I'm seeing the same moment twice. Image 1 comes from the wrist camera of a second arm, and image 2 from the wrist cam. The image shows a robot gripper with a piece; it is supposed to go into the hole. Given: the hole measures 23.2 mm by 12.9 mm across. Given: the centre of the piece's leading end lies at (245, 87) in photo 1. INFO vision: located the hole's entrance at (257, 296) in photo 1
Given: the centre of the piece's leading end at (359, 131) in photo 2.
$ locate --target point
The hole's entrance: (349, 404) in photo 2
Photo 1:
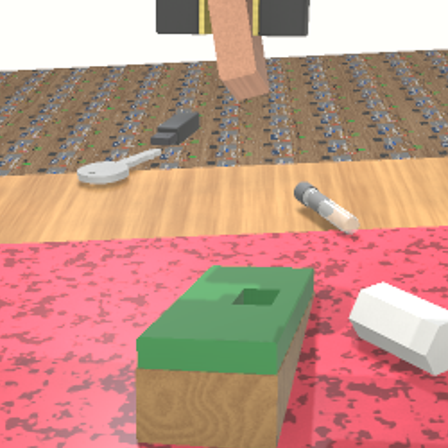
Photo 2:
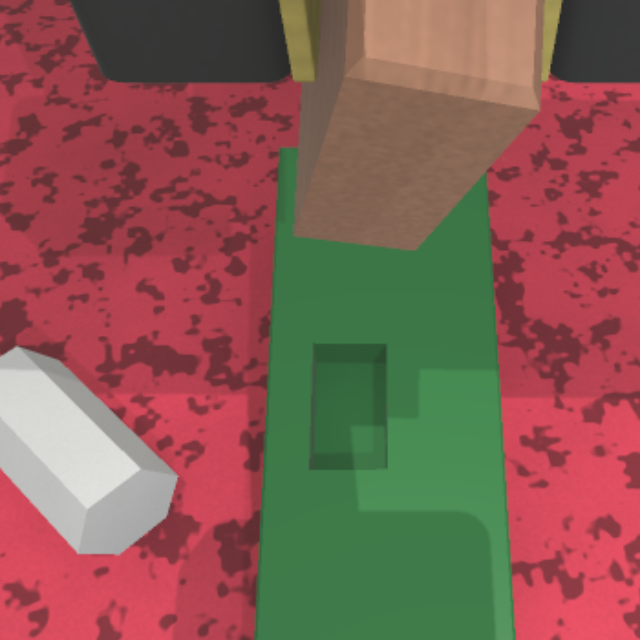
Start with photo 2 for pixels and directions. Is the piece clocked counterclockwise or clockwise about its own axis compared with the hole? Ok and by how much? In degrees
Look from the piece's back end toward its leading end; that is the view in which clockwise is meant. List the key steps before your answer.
Across its leading end, its midline runs from (308, 123) to (410, 139)
Matched to the hole, that would run from (307, 124) to (410, 138)
So it's rolled about 1° clockwise
=> 1° clockwise

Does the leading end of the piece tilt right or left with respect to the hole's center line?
left

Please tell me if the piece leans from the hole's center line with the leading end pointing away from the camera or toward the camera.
away

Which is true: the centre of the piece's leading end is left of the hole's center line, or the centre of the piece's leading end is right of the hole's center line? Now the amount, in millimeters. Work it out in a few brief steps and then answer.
Leading end at (359, 131), hole at (349, 404)
Gap along the axis ≈ 65.0 mm
Pushed straight in, it lands at (370, 405)
Its miss has a component of 21.4 px right
Scale that way ≈ 5.91 px/mm
Offset = 21.4 / 5.91 = 3.6 mm
=> 3.6 mm right
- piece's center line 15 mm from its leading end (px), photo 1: (238, 38)
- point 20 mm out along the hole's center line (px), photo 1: (257, 235)
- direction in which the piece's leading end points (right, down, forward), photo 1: [0.15, 0.99, 0.02]
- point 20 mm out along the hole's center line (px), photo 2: (343, 350)
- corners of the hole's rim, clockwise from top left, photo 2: (312, 343), (386, 343), (387, 469), (309, 469)
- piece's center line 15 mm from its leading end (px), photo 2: (395, 46)
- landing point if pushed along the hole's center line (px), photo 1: (246, 296)

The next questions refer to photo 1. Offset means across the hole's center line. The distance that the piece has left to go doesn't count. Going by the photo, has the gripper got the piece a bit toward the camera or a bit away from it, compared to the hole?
A bit away from the camera, 0.7 mm.

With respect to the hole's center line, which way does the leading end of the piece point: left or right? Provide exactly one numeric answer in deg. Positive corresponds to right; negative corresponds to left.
+9

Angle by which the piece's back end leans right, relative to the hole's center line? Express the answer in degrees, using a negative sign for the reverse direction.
-9
